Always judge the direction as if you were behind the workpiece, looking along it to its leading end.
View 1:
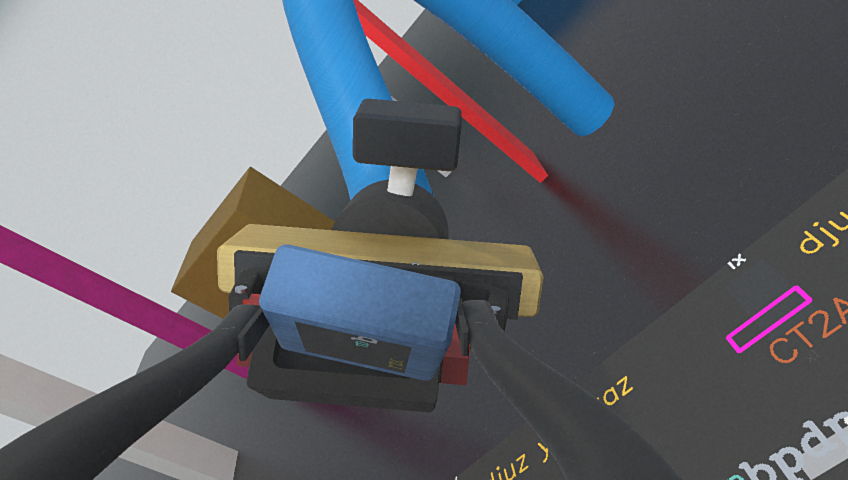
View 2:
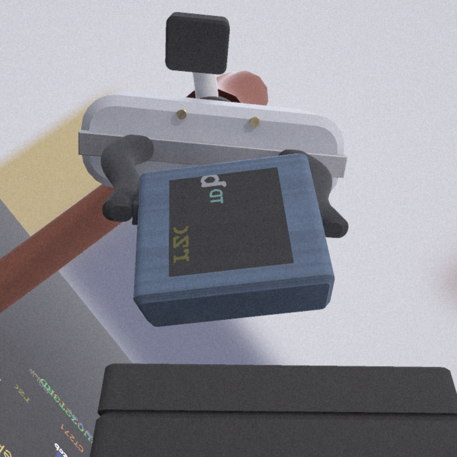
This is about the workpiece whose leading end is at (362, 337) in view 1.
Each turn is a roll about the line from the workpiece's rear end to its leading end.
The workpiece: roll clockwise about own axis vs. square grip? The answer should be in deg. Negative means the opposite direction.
12.8

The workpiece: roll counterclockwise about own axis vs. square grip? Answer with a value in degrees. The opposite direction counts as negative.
-12.8
